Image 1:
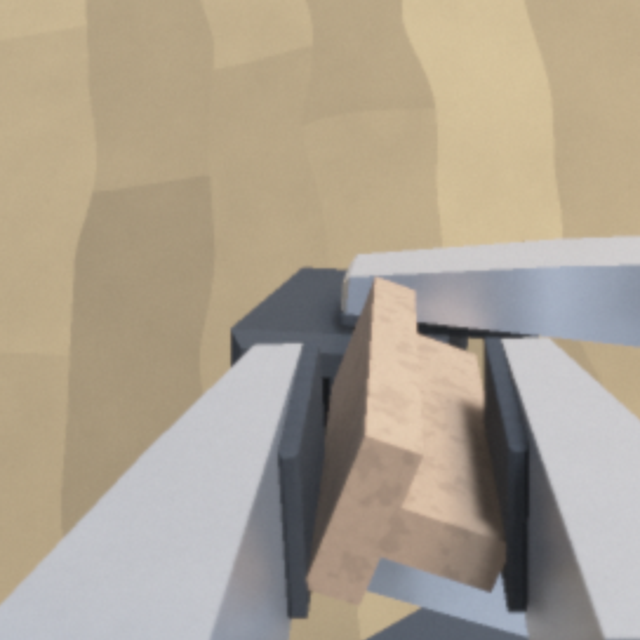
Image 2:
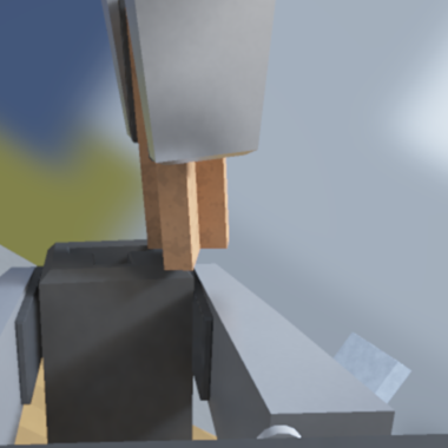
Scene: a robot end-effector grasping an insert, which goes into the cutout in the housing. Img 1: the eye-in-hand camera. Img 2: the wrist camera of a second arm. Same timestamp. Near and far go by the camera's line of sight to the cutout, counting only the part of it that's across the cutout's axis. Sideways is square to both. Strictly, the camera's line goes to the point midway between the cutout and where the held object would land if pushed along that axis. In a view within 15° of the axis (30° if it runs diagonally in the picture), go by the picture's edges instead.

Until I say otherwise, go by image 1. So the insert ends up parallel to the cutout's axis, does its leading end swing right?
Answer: Yes

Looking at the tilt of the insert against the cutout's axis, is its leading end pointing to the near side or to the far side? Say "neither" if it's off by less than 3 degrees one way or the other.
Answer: neither

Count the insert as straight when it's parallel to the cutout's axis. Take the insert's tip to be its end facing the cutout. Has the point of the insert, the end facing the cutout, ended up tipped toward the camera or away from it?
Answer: Toward the camera

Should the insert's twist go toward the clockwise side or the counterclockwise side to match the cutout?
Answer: counterclockwise

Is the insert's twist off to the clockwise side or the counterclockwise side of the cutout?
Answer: clockwise

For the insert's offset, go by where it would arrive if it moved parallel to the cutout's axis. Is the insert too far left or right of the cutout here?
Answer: right

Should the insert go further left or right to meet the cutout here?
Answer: left

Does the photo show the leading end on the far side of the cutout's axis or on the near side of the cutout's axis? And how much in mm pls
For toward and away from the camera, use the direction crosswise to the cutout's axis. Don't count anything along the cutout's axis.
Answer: 17.3 mm to the near side

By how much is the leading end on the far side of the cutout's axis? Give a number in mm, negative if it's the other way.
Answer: -17.3
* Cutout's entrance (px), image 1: [340, 444]
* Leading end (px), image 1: [411, 352]
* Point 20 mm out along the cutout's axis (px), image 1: [310, 501]
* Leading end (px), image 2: [184, 253]
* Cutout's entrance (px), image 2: [111, 253]
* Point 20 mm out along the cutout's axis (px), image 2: [108, 162]
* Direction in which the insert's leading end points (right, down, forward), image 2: [0.10, 0.94, 0.33]
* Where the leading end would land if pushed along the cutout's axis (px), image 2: [184, 261]
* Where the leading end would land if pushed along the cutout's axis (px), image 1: [412, 349]
